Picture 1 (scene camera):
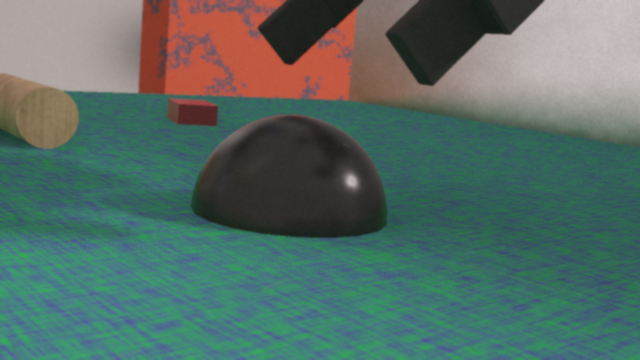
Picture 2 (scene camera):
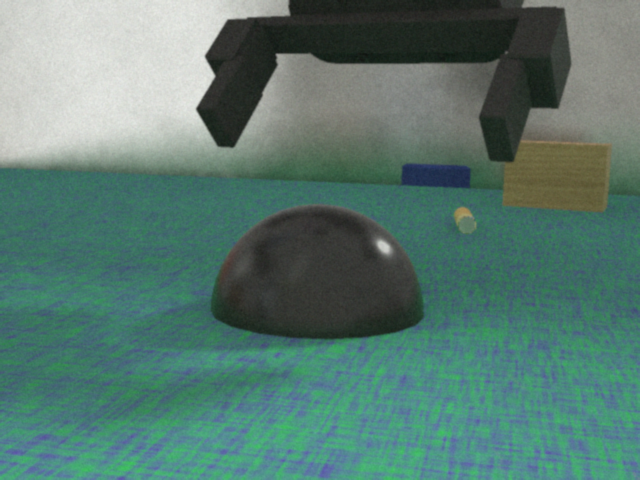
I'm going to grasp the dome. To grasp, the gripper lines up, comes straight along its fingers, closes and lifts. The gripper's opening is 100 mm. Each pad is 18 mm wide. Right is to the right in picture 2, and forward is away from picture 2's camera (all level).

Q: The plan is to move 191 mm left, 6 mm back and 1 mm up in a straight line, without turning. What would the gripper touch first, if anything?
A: Nothing
